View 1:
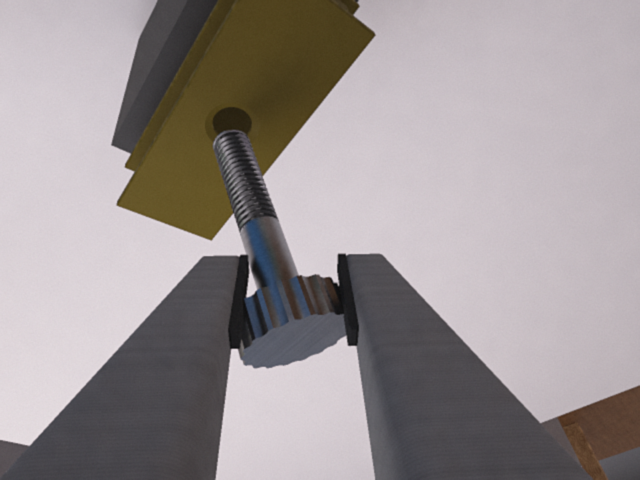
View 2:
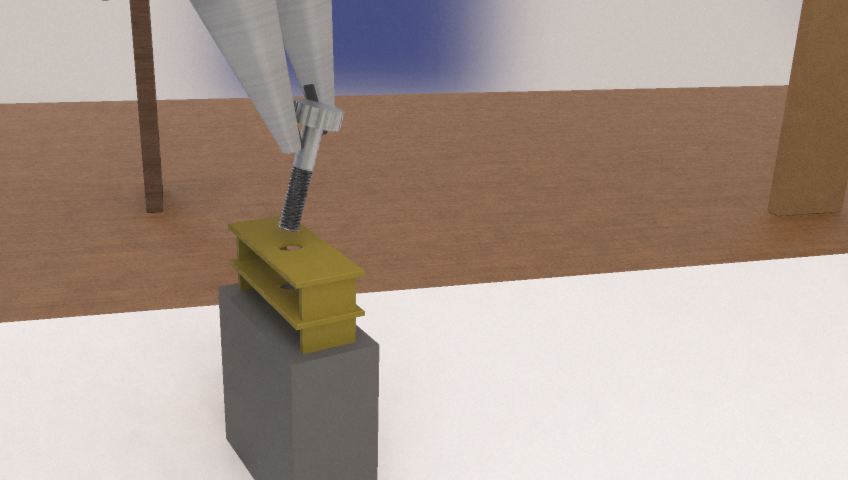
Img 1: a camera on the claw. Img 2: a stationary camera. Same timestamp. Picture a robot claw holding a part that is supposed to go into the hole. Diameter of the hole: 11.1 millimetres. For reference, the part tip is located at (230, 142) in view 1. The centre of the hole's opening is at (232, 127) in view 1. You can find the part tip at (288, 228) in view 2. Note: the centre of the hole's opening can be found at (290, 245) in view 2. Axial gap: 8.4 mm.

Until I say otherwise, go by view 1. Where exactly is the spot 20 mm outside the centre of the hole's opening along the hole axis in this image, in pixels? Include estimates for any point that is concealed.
(234, 171)
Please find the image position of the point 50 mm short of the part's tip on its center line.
(285, 305)
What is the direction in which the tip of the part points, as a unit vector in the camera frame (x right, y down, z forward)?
[-0.33, -0.80, 0.51]
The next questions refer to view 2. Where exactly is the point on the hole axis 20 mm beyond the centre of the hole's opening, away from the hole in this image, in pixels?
(289, 204)
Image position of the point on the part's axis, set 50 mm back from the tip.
(313, 124)
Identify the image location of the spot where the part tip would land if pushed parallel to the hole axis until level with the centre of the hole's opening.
(288, 245)
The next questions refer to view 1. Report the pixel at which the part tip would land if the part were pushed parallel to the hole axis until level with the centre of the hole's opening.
(230, 125)
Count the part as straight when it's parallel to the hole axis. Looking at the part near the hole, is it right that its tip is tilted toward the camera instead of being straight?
Yes
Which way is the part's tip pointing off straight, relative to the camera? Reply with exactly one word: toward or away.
toward
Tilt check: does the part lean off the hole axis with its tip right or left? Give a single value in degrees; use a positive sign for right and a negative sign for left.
-12
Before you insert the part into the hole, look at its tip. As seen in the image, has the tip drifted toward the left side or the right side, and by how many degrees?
The left side, 12 degrees
